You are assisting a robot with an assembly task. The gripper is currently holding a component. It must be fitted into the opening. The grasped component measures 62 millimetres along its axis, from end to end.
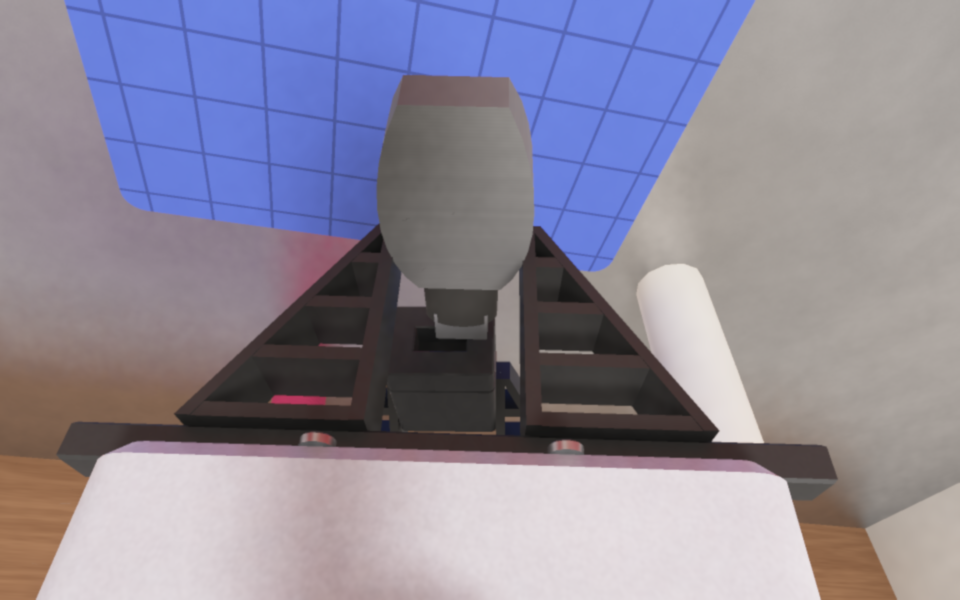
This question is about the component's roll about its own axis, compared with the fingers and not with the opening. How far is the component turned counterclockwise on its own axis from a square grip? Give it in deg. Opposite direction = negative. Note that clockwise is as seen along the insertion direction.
0

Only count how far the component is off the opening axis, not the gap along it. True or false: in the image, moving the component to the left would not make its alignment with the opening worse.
True

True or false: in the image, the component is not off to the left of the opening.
True

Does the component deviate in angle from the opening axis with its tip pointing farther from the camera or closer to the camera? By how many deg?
Farther, 1°

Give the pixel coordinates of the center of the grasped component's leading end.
[462, 329]

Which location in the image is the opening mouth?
[440, 338]

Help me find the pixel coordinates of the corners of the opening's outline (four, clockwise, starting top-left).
[415, 327], [467, 327], [466, 350], [413, 350]

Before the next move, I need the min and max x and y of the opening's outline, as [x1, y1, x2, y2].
[413, 327, 467, 350]

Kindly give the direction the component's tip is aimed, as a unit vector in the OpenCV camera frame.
[-0.01, 0.61, 0.80]

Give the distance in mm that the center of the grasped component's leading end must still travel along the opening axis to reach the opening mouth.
3.0 mm

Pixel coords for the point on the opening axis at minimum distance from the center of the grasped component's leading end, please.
[439, 331]

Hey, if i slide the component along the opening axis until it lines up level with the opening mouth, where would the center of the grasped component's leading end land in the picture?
[463, 336]
